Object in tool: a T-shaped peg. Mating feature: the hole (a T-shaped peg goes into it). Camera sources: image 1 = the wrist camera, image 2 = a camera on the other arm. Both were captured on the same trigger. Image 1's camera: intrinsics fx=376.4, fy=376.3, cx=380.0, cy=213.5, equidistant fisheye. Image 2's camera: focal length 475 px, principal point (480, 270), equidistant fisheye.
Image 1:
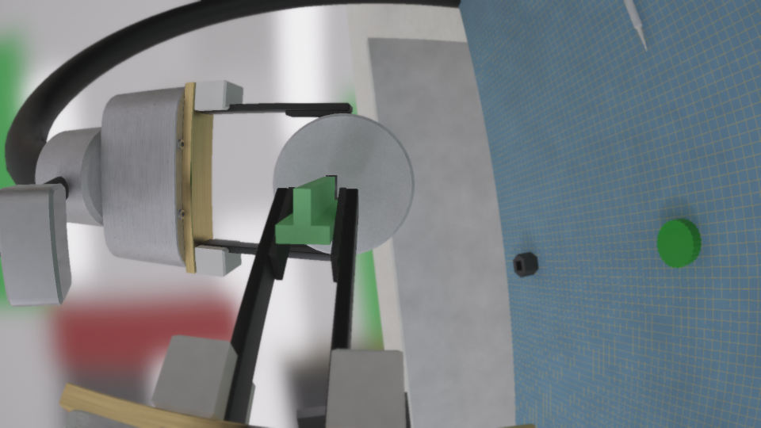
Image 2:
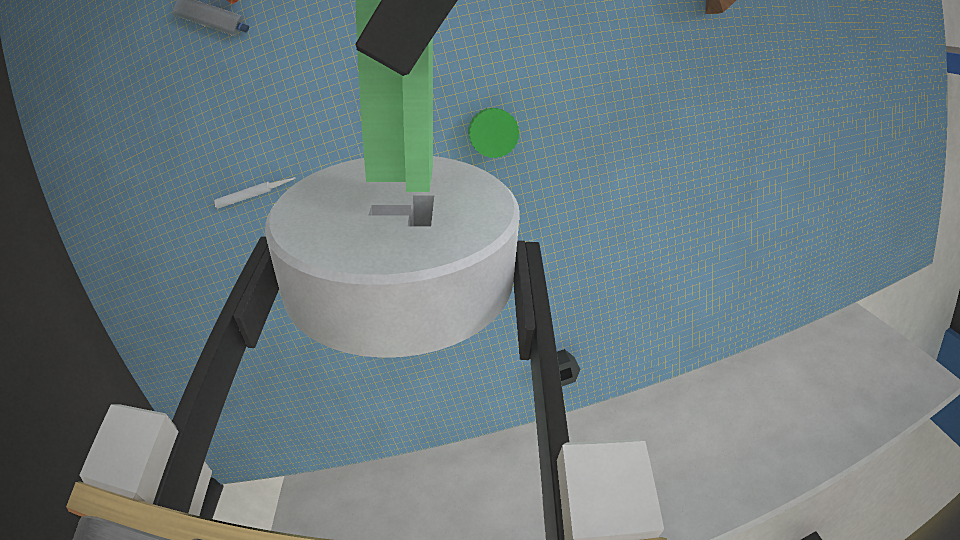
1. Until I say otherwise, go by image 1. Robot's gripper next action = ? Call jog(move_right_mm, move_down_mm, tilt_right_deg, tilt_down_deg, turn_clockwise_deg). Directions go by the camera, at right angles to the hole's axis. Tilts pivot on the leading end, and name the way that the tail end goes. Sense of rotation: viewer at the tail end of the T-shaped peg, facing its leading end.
jog(0.0, 0.0, 0, 0, 0)

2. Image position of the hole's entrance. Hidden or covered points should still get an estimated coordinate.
(331, 192)

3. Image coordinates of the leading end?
(329, 194)

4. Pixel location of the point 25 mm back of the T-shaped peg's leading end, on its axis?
(319, 202)

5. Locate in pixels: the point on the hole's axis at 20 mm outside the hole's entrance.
(325, 197)

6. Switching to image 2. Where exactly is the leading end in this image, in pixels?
(399, 177)

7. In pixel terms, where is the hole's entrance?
(401, 210)

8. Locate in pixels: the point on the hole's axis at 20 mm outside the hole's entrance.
(397, 126)

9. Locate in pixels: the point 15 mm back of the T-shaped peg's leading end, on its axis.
(396, 111)

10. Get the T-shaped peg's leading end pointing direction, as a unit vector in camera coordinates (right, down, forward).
[-0.04, 0.81, 0.59]

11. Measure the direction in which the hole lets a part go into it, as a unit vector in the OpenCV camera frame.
[-0.04, 0.81, 0.59]

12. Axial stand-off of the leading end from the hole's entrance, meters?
0.0082 m

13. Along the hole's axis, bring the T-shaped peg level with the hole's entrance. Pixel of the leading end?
(401, 210)

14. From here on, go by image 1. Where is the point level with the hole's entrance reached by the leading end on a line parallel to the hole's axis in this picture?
(331, 192)
